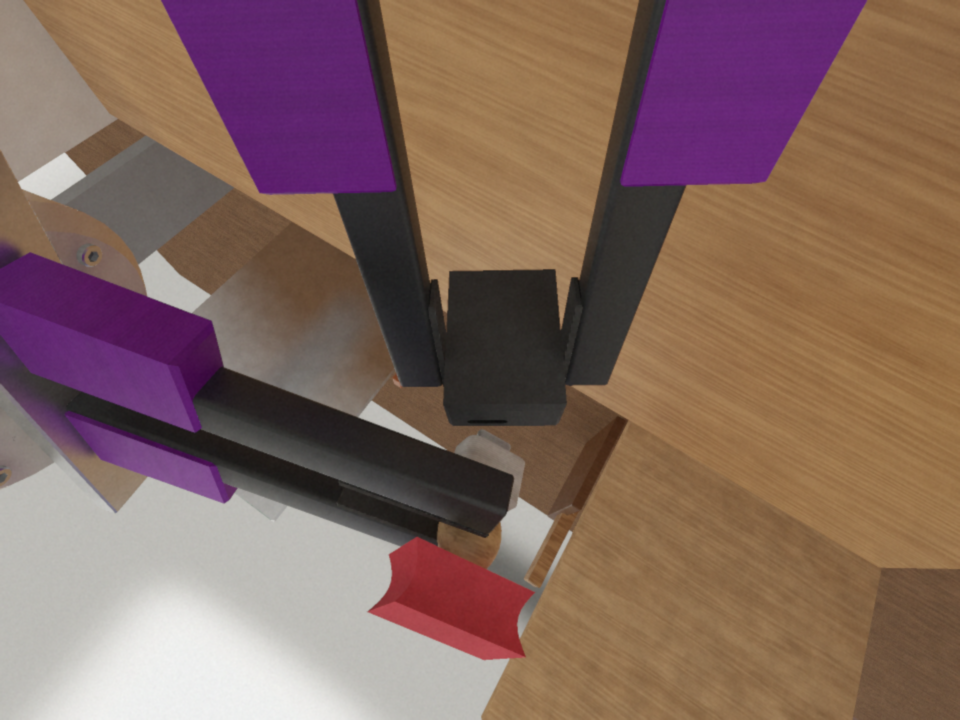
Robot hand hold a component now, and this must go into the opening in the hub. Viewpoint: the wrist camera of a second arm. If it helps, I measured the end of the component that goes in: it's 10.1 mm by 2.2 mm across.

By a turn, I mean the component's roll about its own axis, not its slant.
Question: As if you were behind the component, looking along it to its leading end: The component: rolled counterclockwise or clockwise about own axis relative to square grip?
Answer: clockwise
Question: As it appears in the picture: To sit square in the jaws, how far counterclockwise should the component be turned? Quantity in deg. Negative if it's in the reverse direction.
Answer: 14
